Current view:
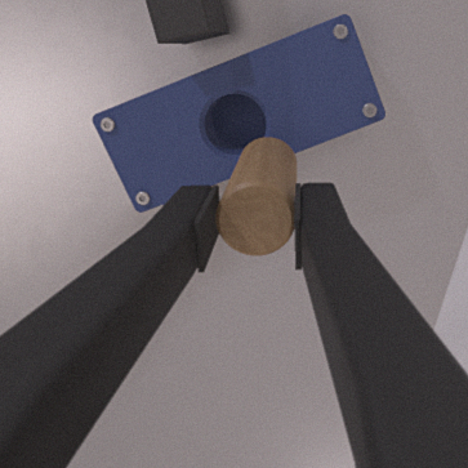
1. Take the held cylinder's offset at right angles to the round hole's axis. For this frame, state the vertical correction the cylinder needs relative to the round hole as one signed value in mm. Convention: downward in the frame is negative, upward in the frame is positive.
+14 mm
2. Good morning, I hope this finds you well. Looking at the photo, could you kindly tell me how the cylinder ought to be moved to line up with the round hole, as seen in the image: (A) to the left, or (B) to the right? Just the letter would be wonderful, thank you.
A
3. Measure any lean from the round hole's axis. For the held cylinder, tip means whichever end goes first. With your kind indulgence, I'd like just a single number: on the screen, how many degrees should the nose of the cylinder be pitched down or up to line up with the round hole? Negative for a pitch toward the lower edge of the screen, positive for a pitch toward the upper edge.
-2°
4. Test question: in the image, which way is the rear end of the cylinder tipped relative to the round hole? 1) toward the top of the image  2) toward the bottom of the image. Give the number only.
2
